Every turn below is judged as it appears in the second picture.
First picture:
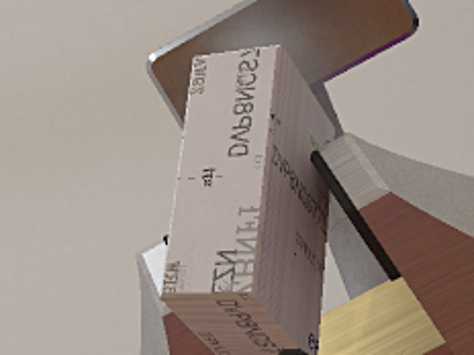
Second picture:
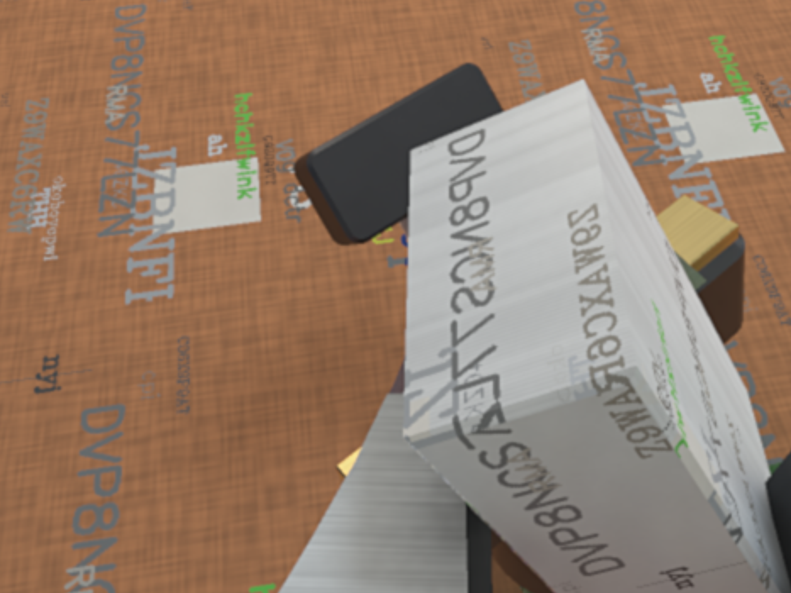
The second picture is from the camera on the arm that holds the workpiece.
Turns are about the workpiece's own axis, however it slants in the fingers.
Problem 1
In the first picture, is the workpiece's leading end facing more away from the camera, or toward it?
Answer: toward

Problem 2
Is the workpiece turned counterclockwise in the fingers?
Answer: yes

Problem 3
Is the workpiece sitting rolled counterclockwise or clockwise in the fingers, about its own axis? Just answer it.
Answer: counterclockwise
